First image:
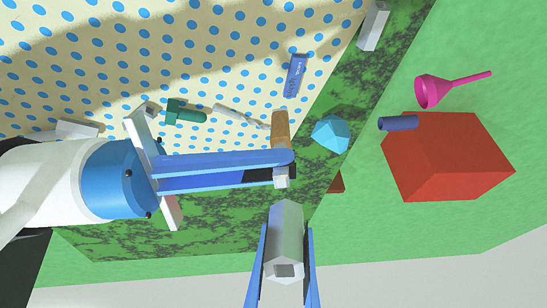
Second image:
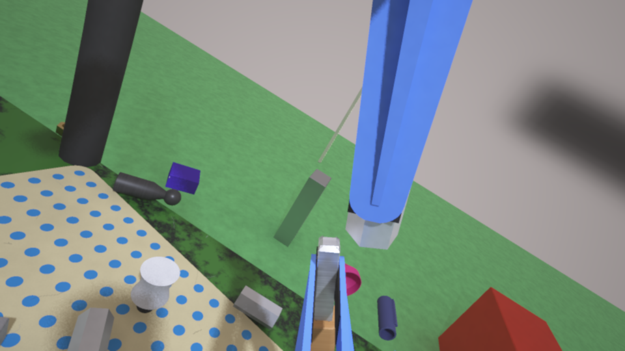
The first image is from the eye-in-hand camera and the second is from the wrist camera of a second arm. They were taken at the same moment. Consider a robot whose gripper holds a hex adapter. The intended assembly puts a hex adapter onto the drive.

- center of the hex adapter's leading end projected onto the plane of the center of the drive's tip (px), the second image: (369, 242)
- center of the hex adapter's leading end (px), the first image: (287, 212)
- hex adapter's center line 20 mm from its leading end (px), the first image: (285, 237)
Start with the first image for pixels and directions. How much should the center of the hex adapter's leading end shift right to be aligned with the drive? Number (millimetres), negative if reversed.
-3.0
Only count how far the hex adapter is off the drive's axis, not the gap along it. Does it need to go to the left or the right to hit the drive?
left
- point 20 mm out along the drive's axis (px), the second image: (333, 203)
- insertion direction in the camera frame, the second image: [-0.05, 0.88, 0.47]
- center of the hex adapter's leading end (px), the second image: (371, 232)
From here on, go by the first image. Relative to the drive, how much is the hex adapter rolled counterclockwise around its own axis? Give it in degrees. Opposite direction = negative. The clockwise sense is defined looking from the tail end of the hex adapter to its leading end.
-1
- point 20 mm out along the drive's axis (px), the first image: (281, 204)
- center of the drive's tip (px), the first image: (281, 183)
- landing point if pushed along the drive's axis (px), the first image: (286, 206)
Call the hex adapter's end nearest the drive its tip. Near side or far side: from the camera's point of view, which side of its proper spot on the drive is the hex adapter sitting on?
Far side
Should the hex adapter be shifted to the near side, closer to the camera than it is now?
Yes
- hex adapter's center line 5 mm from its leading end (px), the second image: (373, 223)
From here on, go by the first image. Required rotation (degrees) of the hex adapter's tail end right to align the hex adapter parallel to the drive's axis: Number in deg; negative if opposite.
3
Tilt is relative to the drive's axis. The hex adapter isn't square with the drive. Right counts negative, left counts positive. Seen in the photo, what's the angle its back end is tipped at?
3°
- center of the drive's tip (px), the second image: (329, 241)
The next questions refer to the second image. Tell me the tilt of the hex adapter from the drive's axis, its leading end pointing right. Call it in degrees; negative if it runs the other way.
-2
